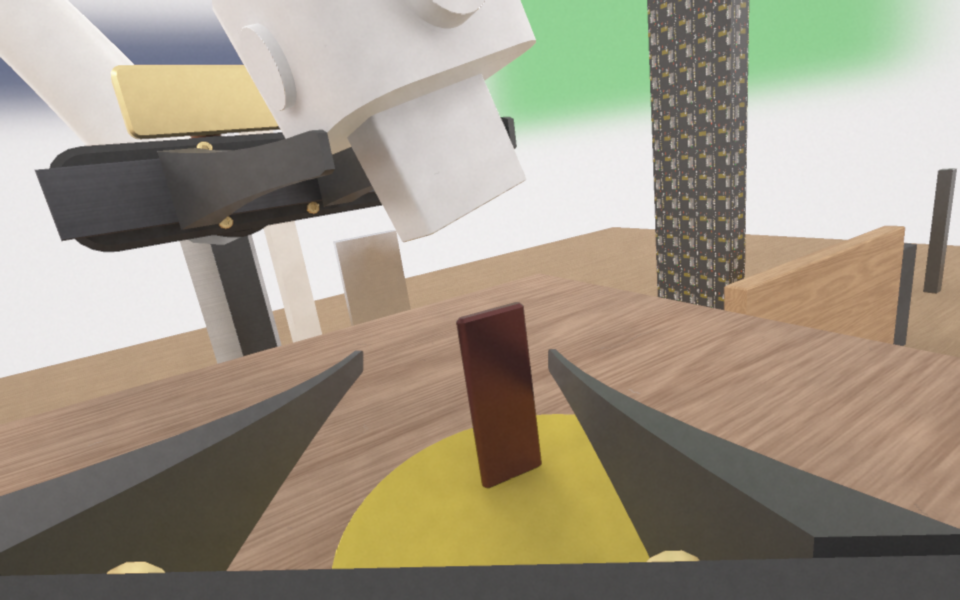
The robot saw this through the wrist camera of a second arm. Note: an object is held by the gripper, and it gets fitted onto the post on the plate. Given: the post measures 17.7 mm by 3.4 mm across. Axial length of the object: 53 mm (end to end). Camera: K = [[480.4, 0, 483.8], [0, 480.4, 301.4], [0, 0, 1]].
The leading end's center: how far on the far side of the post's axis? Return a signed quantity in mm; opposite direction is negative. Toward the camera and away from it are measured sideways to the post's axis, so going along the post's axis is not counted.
-4
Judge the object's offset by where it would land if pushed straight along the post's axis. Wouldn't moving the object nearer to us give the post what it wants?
No
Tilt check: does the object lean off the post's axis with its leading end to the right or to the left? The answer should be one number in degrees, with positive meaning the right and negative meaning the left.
18
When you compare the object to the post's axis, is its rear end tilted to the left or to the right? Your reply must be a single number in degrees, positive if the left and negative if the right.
18
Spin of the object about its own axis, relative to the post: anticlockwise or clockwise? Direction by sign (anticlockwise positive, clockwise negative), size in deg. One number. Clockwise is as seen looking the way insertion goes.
13
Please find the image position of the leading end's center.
[465, 210]
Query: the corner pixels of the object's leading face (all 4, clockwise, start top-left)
[401, 243], [492, 191], [529, 178], [431, 235]
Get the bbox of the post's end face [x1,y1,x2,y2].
[458, 301, 520, 319]
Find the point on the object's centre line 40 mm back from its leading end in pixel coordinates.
[374, 19]
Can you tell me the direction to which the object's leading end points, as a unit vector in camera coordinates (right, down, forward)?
[0.43, 0.86, 0.27]
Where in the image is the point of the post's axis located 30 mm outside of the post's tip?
[472, 180]
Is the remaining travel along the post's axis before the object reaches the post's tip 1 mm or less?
no
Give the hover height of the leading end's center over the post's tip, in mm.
24 mm
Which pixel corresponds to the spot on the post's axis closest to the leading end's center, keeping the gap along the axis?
[476, 207]
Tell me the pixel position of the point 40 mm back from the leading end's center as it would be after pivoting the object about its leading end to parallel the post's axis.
[435, 0]
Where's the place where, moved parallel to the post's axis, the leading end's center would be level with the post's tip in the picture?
[481, 316]
